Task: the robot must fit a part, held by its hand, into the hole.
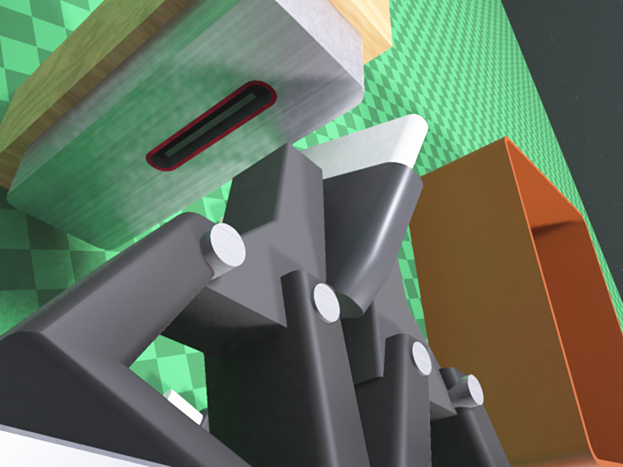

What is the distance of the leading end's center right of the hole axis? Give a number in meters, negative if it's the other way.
0.026

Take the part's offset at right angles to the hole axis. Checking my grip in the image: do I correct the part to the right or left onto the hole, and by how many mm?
Left, 26 mm

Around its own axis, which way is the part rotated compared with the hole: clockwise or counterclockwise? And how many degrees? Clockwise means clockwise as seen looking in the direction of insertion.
0°

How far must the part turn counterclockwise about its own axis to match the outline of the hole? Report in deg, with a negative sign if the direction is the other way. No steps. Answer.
0

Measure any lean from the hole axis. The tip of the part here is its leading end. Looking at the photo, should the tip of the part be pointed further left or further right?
It should be pointed further left.

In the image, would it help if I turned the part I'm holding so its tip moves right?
No

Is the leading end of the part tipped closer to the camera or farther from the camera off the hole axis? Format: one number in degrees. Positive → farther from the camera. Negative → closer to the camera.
-3

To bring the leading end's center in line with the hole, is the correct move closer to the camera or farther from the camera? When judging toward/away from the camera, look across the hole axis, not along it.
Farther

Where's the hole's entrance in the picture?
(207, 130)

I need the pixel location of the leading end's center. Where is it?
(352, 143)

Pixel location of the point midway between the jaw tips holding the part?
(316, 203)

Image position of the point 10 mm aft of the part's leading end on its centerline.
(332, 185)

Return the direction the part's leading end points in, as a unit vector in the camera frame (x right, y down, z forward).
[0.37, -0.77, 0.52]

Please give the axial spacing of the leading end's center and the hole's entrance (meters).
0.004

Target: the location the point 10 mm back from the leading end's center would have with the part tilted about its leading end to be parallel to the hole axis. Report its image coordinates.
(353, 188)

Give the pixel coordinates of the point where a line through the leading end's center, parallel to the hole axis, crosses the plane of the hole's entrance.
(352, 125)
